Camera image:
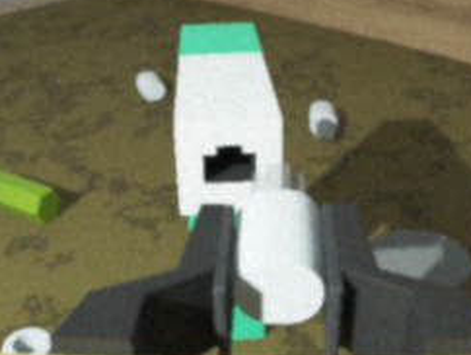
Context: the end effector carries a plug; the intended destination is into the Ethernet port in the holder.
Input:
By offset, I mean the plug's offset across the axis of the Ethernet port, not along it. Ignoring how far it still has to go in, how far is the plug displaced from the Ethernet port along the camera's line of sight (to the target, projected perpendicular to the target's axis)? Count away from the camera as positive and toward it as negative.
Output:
+1.9 mm
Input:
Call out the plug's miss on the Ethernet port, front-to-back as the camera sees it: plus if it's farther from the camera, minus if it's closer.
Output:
+1.9 mm
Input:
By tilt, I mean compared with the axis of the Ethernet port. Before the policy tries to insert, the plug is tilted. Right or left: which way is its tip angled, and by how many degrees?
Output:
Right, 7 degrees
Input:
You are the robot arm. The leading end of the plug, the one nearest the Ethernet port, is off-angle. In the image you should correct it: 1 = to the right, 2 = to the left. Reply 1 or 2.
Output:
2
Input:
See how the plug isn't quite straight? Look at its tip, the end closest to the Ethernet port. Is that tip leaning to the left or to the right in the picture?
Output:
Right
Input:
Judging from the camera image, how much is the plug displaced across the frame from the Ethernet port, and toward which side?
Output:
10.7 mm toward the right
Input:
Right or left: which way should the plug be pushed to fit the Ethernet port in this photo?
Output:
It should be pushed to the left.
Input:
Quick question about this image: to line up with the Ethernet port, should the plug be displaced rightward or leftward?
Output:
It should be displaced leftward.
